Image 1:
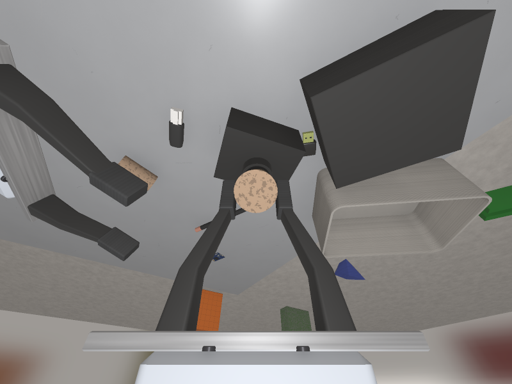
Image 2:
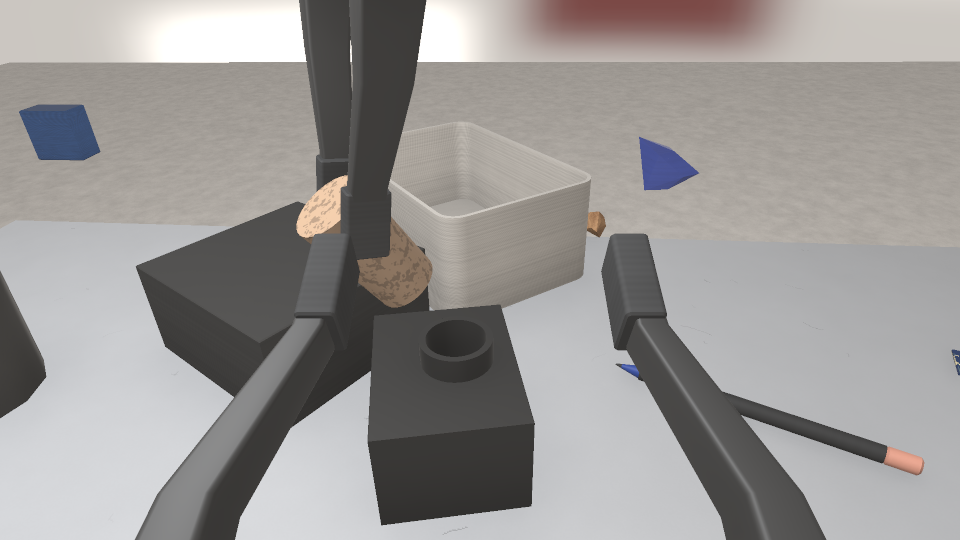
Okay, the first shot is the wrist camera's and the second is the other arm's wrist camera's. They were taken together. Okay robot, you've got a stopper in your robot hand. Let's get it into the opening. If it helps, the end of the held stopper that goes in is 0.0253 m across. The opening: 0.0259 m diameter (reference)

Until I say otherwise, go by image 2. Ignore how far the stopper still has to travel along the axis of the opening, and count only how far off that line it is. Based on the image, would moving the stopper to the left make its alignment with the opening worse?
Yes

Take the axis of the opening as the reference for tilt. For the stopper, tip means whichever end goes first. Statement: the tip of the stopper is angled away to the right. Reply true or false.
true

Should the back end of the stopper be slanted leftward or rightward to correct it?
It should be slanted rightward.

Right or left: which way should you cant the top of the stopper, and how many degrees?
Right, 30.7 degrees

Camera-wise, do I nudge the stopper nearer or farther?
farther

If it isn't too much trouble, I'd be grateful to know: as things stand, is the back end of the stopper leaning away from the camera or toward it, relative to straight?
Toward
